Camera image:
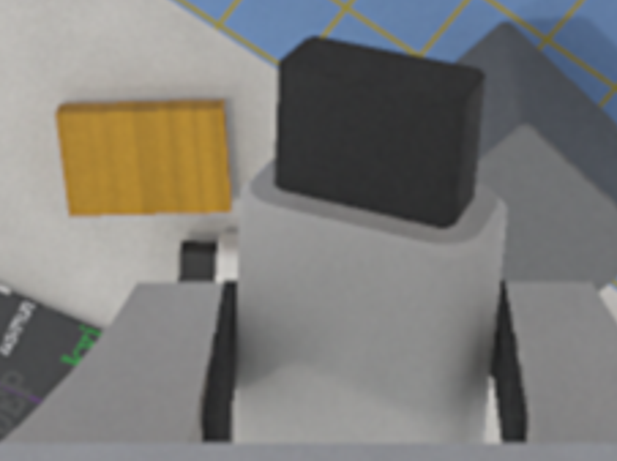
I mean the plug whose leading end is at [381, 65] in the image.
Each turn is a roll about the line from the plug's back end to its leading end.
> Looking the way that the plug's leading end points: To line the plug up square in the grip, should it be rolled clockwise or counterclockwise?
Clockwise
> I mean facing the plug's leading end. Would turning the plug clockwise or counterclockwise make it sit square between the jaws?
Counterclockwise
